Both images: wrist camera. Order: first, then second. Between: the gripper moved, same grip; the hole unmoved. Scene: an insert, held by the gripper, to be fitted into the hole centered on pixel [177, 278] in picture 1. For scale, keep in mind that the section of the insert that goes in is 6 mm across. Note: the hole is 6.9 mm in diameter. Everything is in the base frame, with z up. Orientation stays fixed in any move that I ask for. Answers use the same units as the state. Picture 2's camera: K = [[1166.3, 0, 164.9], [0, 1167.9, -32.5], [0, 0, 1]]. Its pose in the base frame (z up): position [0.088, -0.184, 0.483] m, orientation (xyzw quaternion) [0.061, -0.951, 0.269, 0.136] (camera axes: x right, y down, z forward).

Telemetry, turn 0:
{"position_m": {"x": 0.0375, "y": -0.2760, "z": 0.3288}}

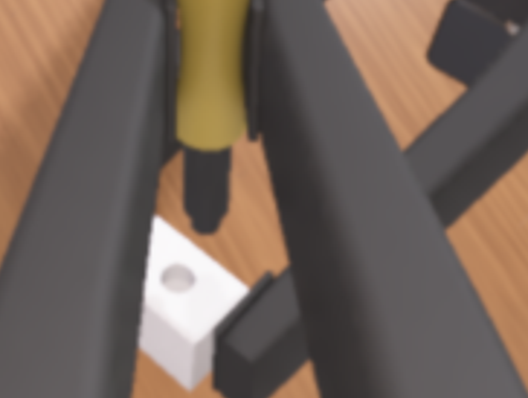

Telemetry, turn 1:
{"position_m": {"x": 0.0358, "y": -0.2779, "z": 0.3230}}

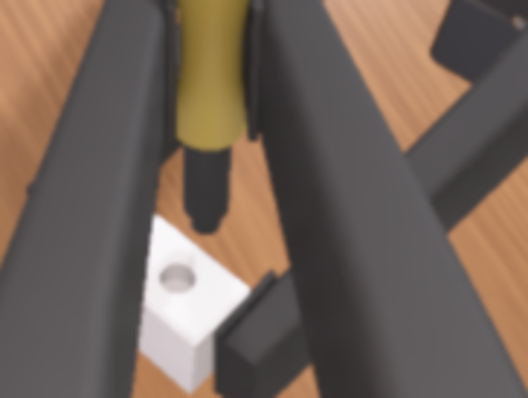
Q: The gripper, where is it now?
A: {"x": 0.0358, "y": -0.2779, "z": 0.3230}
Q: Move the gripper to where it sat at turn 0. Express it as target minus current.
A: {"x": 0.0017, "y": 0.0019, "z": 0.0058}
